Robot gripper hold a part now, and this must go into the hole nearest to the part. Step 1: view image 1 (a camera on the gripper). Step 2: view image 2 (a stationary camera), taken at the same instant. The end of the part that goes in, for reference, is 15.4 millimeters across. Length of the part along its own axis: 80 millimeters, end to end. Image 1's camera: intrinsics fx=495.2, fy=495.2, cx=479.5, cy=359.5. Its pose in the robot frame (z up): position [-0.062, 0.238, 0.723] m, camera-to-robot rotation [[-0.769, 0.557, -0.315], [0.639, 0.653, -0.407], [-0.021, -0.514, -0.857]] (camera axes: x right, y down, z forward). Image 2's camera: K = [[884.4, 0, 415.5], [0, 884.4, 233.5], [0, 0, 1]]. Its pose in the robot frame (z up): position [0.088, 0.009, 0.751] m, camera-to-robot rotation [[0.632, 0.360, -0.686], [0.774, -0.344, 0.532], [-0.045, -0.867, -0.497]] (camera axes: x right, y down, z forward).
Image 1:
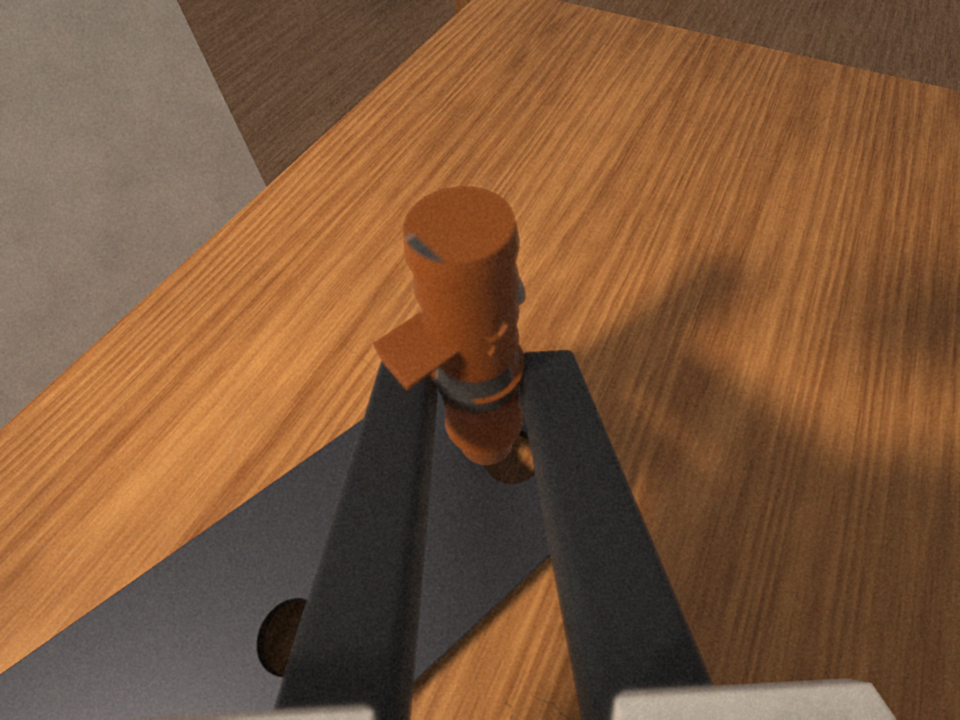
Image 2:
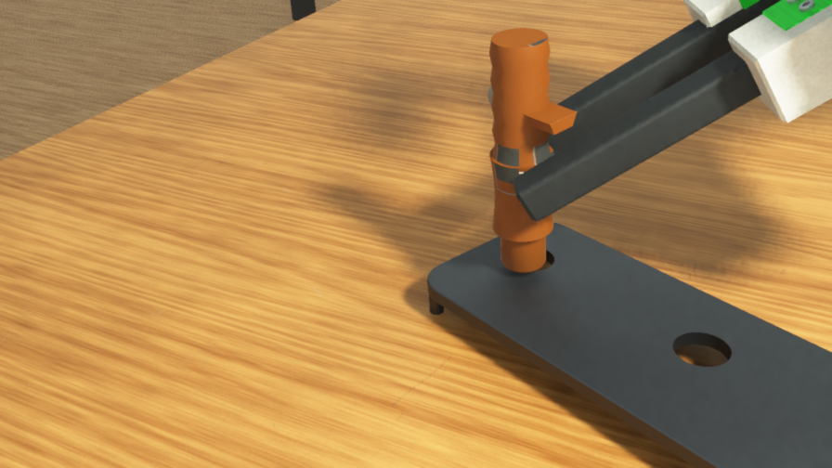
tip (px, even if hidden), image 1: (486, 440)
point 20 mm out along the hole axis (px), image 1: (513, 427)
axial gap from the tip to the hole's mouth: 3.7 mm
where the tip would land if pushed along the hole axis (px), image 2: (523, 269)
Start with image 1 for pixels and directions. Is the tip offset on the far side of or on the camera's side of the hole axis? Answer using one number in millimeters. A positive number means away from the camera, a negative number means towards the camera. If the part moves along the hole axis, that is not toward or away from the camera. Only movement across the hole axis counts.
+2.8
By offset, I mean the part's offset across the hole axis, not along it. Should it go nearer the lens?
Yes
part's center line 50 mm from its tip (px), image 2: (521, 129)
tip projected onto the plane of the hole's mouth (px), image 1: (486, 445)
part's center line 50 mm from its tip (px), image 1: (473, 338)
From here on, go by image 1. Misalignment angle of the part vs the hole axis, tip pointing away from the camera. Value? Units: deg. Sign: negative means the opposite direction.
-2
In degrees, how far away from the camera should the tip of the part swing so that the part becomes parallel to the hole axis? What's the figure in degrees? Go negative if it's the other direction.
+2
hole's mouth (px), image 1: (511, 455)
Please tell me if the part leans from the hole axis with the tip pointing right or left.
right
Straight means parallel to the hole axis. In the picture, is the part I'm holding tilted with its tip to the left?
No
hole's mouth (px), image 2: (530, 258)
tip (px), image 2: (523, 260)
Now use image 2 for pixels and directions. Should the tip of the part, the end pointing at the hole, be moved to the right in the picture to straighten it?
No
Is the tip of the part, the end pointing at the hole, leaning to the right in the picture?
Yes
